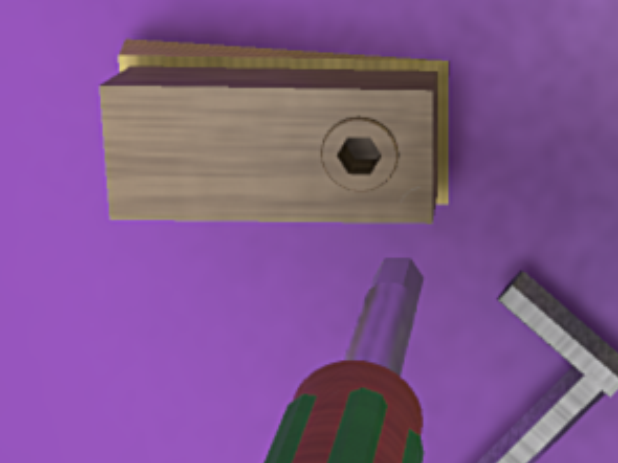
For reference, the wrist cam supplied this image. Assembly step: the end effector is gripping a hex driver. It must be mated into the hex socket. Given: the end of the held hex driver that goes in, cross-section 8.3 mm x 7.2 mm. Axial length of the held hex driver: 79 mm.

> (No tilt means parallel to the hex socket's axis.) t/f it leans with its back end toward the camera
false

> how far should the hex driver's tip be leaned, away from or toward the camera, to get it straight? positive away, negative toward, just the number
+4°

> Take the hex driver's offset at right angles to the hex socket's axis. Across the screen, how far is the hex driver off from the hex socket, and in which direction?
14 mm to the right

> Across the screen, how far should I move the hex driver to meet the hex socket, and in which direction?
14 mm to the left

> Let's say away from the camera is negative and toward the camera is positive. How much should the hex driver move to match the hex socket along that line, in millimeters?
+4 mm

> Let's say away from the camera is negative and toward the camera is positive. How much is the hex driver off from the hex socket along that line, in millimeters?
-4 mm
